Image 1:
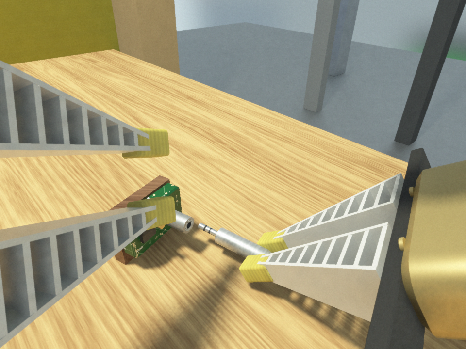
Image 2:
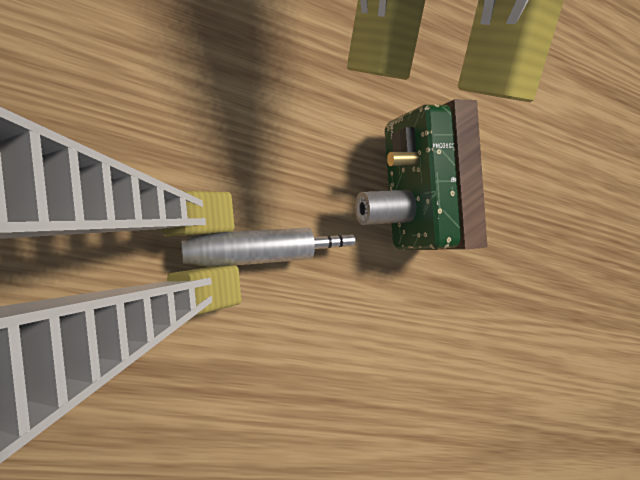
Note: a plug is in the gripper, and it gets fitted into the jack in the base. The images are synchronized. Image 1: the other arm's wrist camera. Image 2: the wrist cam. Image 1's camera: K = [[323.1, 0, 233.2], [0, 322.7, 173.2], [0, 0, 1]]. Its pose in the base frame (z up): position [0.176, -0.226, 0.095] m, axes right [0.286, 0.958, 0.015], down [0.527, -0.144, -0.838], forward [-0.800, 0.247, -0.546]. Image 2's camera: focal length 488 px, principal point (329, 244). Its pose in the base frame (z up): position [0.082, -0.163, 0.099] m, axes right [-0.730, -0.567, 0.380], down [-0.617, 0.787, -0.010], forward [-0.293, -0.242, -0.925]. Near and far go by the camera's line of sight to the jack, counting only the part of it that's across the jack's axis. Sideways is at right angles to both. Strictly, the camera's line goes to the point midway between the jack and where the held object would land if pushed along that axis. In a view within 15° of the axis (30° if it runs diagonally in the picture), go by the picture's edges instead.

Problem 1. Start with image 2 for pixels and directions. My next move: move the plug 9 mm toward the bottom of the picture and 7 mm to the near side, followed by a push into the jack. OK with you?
Not yet. That move goes the wrong way. Tilt the plug's back end 3° to the near side, pivoting on its leading end. Move the plug 9 mm toward the top of the picture and 7 mm to the near side. Then push it straight in.
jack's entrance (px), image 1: (188, 225)
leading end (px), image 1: (199, 225)
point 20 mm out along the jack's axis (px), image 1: (219, 238)
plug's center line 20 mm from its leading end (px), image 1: (228, 239)
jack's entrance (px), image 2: (362, 208)
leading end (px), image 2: (354, 240)
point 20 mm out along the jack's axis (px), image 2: (296, 212)
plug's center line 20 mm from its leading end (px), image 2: (289, 244)
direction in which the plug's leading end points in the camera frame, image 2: [0.94, -0.07, 0.33]
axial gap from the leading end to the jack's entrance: 0 mm
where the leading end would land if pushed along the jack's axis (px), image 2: (354, 240)
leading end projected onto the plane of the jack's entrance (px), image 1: (198, 225)

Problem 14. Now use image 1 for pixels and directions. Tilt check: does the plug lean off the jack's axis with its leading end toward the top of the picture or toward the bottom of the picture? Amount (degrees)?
2° up

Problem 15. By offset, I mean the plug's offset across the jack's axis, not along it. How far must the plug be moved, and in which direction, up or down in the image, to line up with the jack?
2 mm down

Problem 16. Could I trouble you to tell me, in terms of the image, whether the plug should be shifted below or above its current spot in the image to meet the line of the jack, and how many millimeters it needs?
Below, 2 mm
